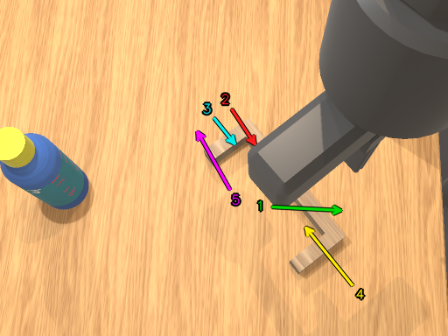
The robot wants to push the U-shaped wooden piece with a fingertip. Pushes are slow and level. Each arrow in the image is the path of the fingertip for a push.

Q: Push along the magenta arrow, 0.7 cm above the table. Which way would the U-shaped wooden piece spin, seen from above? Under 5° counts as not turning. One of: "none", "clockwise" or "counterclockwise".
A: clockwise
